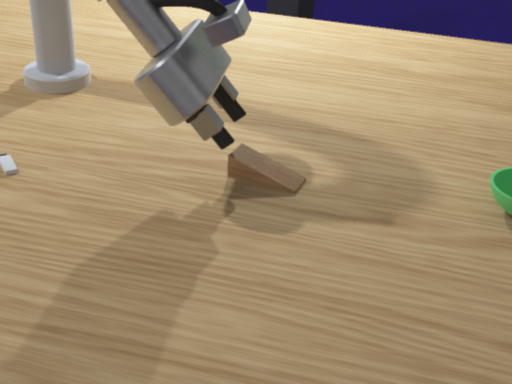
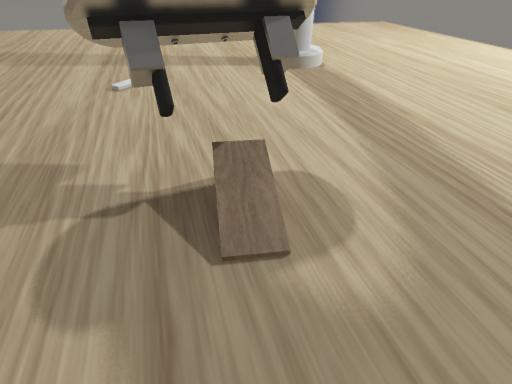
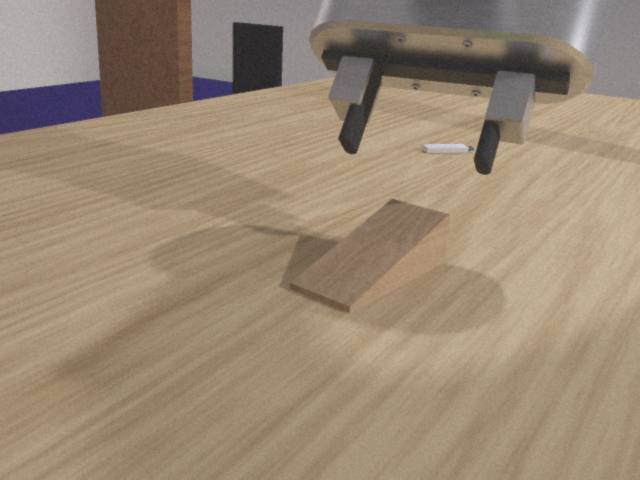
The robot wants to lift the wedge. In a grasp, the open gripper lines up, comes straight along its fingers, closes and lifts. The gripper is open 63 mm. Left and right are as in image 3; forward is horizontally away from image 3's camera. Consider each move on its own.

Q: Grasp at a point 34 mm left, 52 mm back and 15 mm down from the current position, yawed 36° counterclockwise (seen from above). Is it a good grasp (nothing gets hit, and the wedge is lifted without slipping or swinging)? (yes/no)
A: no

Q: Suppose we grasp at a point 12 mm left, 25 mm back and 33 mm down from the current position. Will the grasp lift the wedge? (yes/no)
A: yes

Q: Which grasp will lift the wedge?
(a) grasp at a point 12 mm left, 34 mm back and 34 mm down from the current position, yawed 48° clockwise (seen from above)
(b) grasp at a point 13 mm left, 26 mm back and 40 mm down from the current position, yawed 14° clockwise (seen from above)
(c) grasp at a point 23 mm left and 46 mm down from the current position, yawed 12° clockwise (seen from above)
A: (b)

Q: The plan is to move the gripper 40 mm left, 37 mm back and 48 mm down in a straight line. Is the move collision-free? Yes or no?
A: No
